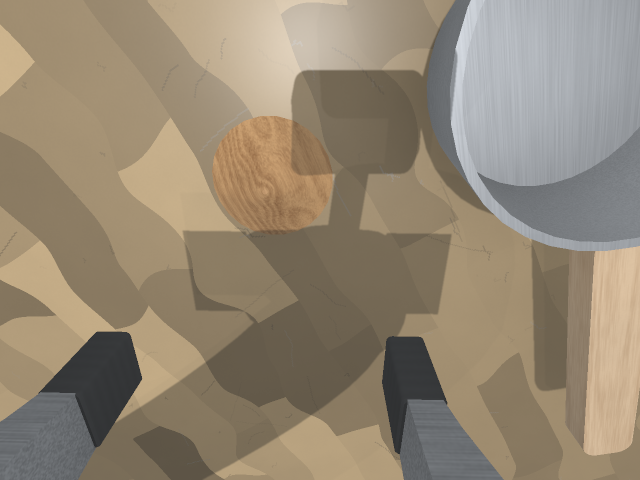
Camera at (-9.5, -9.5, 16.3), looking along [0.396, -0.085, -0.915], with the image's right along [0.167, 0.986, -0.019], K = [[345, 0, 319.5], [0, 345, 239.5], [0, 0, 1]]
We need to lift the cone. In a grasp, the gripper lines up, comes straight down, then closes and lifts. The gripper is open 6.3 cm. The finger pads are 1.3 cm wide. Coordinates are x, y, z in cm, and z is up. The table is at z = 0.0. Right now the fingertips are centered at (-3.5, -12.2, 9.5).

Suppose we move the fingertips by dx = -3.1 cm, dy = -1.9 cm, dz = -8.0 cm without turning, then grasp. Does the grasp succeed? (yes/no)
no

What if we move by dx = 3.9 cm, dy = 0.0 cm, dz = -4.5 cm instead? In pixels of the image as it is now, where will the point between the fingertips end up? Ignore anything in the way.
(301, 352)

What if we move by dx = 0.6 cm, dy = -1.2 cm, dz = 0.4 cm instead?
(216, 392)

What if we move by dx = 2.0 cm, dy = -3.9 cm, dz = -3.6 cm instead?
(188, 343)

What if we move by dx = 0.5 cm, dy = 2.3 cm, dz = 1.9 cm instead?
(358, 428)
